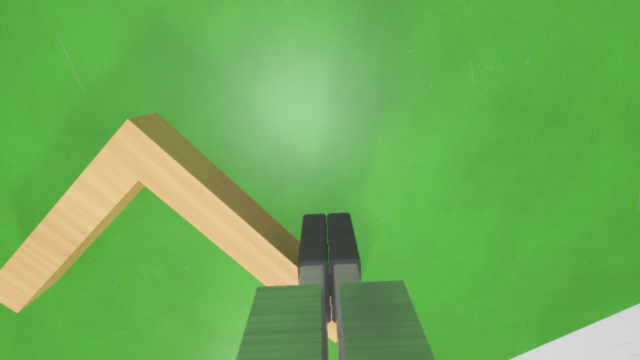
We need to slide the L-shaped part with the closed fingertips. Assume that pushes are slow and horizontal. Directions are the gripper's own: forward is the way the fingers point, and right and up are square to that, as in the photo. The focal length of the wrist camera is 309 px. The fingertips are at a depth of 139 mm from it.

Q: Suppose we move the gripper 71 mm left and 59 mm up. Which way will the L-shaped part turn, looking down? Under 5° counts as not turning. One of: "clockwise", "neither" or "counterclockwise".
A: neither

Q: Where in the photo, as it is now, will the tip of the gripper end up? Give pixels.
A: [139, 114]

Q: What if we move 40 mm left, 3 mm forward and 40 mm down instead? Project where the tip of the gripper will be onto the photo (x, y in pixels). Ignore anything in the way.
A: [251, 309]

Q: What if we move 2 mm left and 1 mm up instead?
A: [322, 236]
